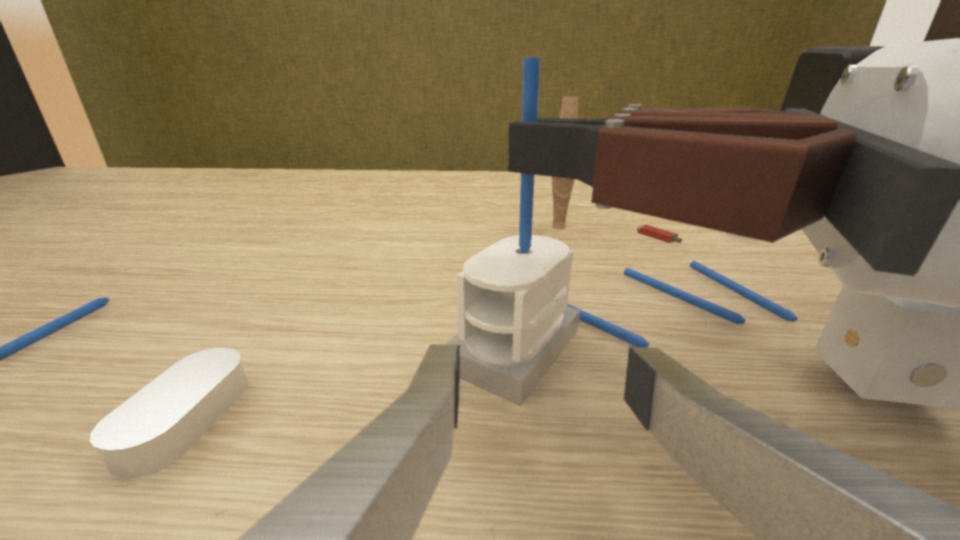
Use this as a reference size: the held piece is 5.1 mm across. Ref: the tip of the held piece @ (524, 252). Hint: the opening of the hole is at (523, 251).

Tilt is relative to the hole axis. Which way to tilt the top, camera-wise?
Away from the camera.

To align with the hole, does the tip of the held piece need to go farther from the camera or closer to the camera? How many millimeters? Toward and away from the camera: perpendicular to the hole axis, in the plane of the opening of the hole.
Farther, 1.7 mm

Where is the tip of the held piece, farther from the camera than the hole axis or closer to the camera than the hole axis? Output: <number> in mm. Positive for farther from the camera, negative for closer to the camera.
-1.7

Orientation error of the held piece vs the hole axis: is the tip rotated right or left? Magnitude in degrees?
Right, 1°

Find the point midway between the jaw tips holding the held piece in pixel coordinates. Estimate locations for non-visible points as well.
(518, 144)

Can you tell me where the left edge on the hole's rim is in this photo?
(515, 250)

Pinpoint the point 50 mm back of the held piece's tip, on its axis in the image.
(529, 118)

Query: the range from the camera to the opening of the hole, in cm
15.6 cm

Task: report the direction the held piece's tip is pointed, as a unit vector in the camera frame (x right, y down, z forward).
[0.02, 0.89, 0.46]

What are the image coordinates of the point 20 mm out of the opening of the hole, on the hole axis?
(526, 202)

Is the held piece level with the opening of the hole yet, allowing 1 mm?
Yes

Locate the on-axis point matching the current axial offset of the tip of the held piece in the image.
(523, 250)

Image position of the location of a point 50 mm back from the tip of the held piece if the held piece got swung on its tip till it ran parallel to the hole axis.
(532, 118)

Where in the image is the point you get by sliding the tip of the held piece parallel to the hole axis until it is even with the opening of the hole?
(524, 252)
